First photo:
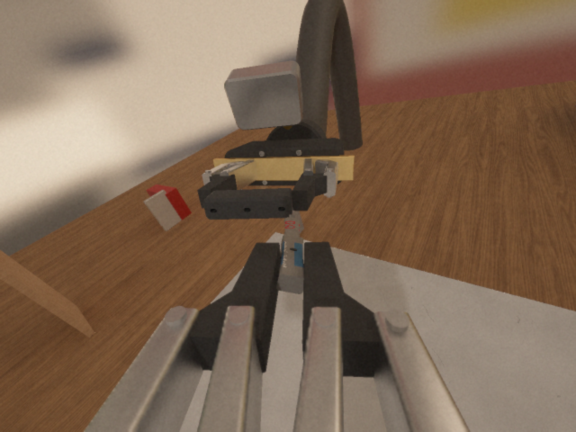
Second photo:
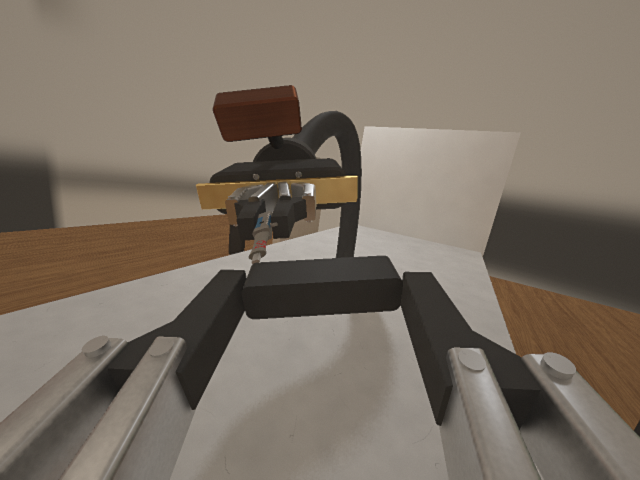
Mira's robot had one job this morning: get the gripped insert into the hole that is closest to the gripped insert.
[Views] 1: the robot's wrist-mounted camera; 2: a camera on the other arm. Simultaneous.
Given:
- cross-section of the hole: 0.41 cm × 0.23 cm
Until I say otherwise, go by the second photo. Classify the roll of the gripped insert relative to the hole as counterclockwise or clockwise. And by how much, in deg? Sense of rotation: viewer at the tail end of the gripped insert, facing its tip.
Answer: Unclear from this view: somewhere between 34.0° clockwise and 4.0° clockwise. A closer look or another angle would help.
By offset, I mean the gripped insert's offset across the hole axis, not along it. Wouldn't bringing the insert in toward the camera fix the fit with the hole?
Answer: Yes
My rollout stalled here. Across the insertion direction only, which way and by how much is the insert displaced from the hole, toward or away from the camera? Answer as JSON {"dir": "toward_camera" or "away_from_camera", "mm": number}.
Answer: {"dir": "away_from_camera", "mm": 2.4}
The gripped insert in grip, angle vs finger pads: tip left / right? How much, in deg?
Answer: 3.1° right
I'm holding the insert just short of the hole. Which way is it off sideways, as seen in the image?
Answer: Left.
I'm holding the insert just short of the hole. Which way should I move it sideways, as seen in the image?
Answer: Right.
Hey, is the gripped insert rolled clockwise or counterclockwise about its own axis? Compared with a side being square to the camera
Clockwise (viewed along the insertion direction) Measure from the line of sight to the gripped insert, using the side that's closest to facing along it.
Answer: clockwise
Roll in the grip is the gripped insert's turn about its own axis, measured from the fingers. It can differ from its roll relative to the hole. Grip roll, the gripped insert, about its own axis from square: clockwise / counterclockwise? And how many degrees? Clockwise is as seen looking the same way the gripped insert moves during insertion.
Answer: Hard to tell from this view: probably between 31.0° clockwise and 1.0° clockwise. I'd look again from closer, or from another side.
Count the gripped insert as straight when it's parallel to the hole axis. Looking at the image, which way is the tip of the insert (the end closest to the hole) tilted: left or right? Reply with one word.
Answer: right
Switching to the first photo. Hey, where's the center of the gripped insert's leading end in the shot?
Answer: (292, 216)
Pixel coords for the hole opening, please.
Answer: (281, 209)
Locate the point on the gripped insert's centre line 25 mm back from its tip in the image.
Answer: (291, 241)
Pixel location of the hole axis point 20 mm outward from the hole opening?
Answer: (277, 225)
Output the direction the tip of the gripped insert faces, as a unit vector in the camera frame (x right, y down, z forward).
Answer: [0.03, -0.42, 0.91]
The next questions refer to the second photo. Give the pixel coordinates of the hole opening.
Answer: (268, 275)
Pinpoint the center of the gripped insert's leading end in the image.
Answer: (255, 262)
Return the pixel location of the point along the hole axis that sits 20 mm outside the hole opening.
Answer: (274, 250)
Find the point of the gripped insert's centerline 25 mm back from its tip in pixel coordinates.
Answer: (262, 236)
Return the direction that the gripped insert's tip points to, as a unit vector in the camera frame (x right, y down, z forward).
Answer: [0.10, 0.44, -0.89]
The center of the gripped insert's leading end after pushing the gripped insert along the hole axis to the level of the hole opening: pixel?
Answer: (250, 276)
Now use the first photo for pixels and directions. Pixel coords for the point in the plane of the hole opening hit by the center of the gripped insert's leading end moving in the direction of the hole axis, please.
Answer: (293, 208)
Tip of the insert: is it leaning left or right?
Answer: Left.
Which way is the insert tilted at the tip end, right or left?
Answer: Left
